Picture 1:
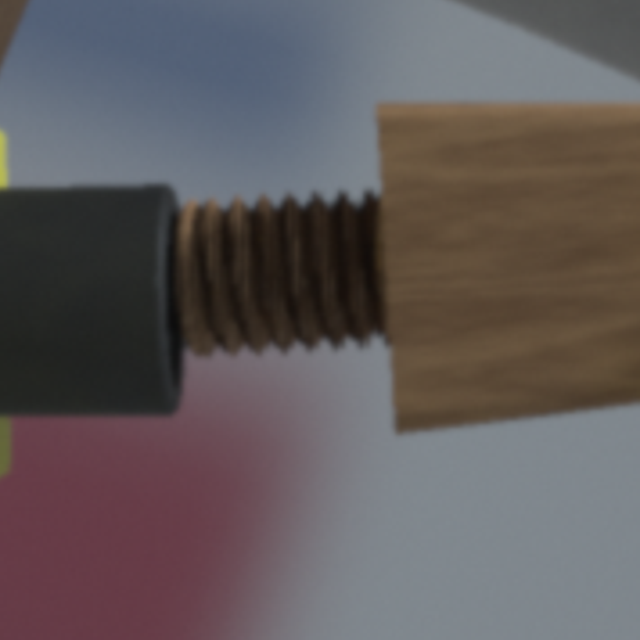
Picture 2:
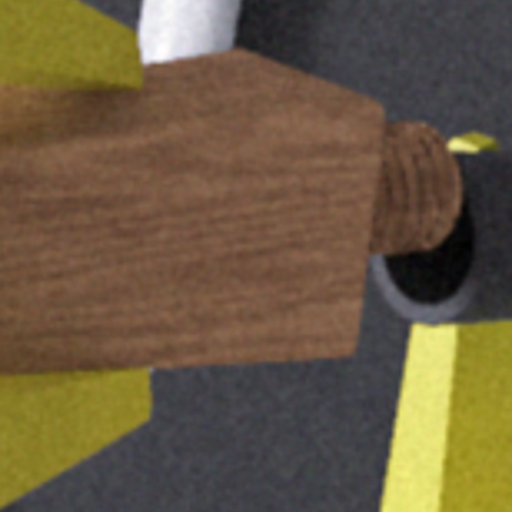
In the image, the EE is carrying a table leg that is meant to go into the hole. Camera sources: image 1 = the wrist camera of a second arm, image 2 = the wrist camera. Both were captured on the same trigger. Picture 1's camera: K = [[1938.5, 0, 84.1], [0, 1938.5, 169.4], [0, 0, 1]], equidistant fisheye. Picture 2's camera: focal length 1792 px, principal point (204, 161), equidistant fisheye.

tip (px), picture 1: (189, 279)
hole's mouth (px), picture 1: (175, 300)
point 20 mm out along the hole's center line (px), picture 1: (388, 295)
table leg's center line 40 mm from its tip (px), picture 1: (603, 254)
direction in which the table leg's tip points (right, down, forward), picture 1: [-0.97, 0.07, 0.23]
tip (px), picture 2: (421, 185)
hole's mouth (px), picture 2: (426, 238)
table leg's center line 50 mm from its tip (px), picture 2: (69, 220)
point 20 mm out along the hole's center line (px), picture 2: (304, 243)
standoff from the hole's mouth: 0.8 mm
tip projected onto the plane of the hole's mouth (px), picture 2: (425, 185)
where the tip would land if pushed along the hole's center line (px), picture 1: (181, 279)

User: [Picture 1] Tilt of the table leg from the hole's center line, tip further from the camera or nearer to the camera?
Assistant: further

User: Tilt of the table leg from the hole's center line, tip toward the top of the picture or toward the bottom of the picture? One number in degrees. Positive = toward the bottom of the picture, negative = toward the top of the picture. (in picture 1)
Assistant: 2

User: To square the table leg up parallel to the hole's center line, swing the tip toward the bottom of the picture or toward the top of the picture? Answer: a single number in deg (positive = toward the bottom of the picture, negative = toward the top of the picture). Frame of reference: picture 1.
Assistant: -2

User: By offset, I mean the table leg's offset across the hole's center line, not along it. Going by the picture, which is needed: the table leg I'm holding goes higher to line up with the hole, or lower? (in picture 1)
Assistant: lower

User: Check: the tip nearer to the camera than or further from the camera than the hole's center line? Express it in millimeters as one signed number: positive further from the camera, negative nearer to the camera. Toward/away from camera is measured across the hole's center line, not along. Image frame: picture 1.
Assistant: 6.3

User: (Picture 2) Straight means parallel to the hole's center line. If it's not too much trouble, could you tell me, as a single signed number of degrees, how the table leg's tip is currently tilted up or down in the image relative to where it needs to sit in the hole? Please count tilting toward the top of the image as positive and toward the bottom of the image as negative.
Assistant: +4°

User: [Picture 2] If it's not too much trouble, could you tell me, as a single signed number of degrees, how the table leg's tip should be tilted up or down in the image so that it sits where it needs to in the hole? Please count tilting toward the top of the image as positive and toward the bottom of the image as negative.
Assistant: -4°
